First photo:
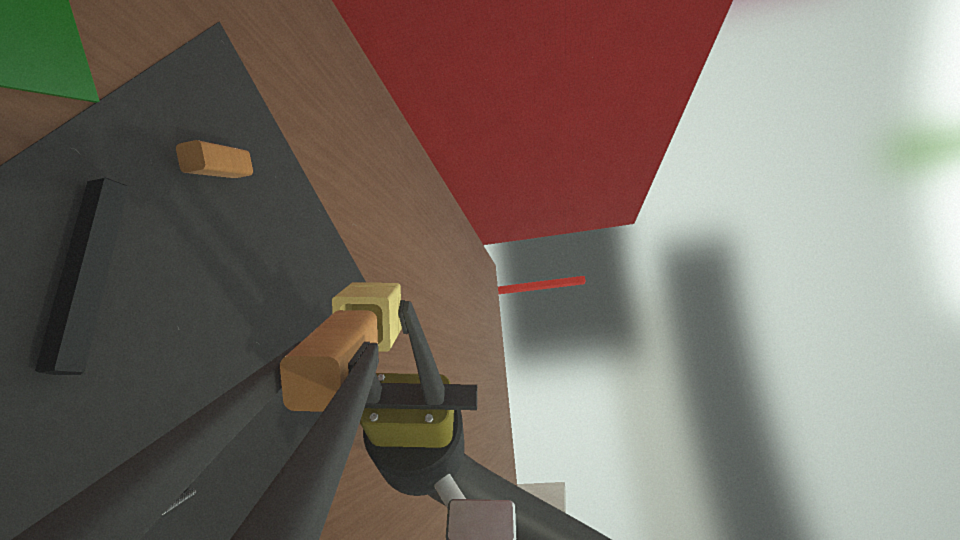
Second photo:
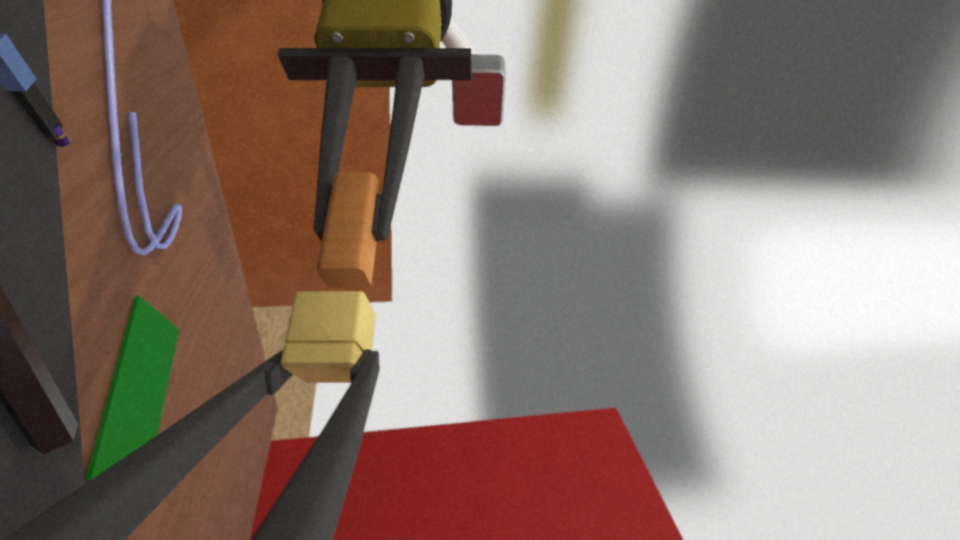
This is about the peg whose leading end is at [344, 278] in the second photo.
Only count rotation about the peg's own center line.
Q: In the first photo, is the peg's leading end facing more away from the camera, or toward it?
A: Away
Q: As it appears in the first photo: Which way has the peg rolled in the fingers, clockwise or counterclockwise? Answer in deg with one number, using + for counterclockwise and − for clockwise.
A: 0
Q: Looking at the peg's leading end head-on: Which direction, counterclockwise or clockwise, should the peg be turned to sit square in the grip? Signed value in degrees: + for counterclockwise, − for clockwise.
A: 0
